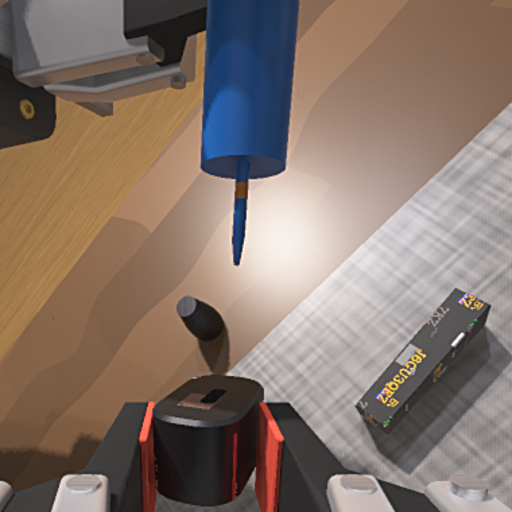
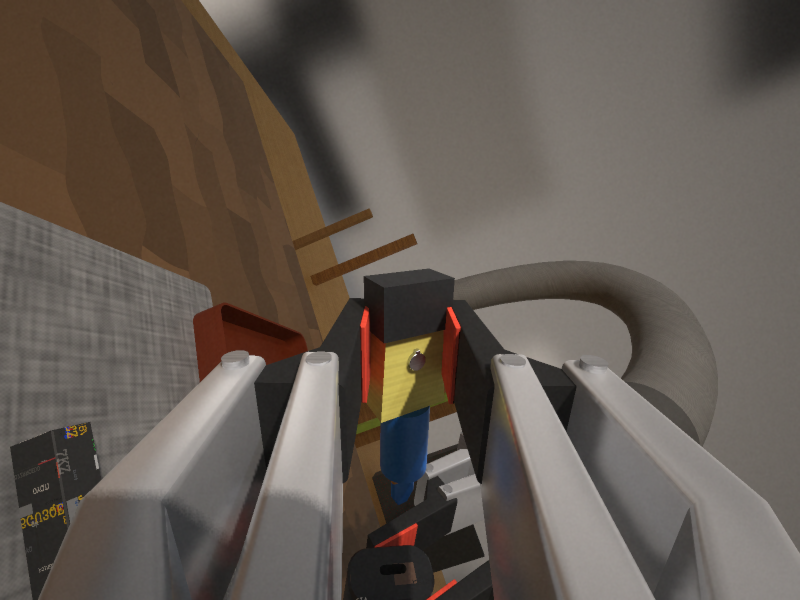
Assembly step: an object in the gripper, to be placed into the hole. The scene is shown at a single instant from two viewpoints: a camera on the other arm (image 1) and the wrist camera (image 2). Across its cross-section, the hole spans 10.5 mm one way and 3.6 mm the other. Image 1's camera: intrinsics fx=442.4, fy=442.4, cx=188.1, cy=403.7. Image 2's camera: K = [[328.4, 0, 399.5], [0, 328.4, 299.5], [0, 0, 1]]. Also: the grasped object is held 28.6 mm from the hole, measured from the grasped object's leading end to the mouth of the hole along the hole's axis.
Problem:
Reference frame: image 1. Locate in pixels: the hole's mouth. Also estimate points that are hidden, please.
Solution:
[213, 396]
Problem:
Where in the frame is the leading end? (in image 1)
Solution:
[236, 264]
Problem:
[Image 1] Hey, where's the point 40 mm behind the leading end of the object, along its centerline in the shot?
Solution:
[251, 33]
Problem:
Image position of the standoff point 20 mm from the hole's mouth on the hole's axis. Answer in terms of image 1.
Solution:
[214, 307]
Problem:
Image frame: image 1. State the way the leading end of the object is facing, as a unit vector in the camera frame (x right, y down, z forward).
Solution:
[-0.04, 0.97, 0.23]
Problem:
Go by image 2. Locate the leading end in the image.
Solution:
[402, 501]
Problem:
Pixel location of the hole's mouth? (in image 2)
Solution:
[393, 569]
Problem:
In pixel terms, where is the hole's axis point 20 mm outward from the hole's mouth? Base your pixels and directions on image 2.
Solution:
[401, 530]
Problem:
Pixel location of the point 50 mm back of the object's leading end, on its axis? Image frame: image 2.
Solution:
[405, 385]
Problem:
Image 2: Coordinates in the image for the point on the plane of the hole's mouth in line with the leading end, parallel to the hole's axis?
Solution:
[391, 556]
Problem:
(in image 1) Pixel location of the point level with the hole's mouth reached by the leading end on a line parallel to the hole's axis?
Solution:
[233, 398]
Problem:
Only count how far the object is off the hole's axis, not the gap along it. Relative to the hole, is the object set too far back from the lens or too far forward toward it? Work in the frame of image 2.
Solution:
Too far back from the lens, 4 mm.
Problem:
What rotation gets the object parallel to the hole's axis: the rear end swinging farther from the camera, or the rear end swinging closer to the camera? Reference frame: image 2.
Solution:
Farther
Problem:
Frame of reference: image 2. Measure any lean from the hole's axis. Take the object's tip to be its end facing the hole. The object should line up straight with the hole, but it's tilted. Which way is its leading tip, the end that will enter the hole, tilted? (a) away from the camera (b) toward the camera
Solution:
a
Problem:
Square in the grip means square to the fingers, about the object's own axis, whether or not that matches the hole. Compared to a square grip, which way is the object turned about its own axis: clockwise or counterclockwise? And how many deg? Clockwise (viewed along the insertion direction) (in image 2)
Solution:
Counterclockwise, 29°
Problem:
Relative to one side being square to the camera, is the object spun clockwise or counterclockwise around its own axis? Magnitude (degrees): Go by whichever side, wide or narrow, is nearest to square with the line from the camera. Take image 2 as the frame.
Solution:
Counterclockwise, 31°
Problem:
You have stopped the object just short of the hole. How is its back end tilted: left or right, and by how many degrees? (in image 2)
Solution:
Left, 7°
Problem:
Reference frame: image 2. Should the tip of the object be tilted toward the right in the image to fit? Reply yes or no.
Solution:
no
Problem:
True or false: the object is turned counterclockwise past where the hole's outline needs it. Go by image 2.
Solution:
True
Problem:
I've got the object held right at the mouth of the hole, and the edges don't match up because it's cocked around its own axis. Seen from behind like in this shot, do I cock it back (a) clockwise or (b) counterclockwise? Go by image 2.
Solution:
a
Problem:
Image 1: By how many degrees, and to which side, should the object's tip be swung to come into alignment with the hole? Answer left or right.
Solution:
2 degrees, right
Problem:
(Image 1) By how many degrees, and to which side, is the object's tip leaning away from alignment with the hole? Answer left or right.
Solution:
2 degrees, left
